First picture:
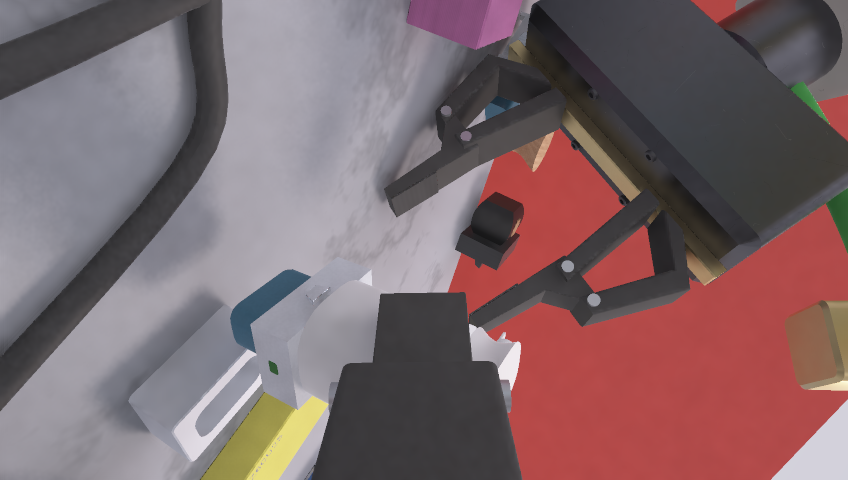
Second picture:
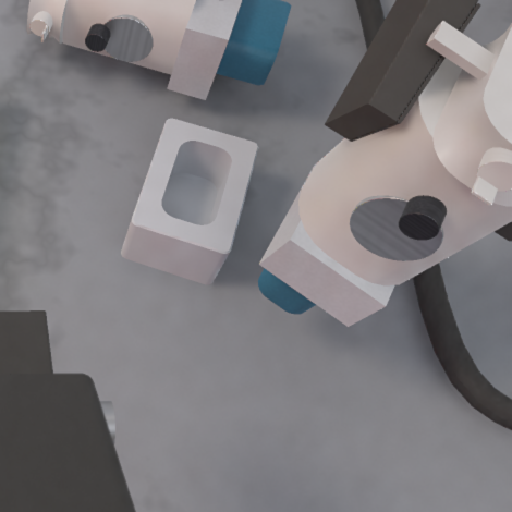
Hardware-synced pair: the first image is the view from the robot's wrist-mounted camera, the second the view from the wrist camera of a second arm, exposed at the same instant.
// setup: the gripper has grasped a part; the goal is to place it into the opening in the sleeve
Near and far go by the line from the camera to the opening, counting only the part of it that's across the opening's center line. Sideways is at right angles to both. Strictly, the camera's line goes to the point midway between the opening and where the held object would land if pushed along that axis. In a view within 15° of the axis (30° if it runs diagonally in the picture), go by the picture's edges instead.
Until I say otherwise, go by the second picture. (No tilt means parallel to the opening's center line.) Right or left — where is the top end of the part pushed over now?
It is pushed over to the right.
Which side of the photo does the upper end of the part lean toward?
The right.
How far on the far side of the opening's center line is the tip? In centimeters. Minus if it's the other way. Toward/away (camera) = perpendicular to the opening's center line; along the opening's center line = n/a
-1.16
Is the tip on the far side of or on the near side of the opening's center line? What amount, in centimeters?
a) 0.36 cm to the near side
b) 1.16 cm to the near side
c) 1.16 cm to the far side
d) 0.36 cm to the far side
b
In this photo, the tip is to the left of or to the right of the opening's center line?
Right
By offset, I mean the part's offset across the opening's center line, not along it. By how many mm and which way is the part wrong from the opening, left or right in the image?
29.0 mm right
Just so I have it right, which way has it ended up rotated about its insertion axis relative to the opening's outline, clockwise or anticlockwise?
Clockwise
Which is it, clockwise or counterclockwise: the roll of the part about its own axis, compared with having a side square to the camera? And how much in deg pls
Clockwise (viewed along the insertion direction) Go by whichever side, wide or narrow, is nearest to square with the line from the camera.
20 degrees counterclockwise
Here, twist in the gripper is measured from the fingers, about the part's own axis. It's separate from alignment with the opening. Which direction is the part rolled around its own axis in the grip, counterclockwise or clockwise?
Clockwise
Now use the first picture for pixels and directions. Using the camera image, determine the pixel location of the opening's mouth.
[230, 395]
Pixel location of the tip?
[264, 304]
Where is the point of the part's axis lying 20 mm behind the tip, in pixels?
[323, 331]
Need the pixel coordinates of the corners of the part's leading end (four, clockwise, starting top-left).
[227, 310], [291, 264], [296, 298], [236, 346]
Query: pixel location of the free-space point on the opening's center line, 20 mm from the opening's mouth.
[286, 432]
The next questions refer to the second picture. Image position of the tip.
[294, 268]
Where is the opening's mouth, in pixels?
[197, 181]
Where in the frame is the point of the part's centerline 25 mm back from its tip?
[368, 215]
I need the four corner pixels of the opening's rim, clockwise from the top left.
[182, 136], [235, 152], [212, 229], [157, 212]
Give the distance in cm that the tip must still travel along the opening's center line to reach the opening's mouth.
0.18 cm
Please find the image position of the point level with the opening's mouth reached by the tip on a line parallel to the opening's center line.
[291, 272]
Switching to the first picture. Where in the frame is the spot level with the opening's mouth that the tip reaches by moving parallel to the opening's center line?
[259, 301]
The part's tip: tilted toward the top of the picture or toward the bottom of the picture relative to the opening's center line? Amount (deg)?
4 degrees down
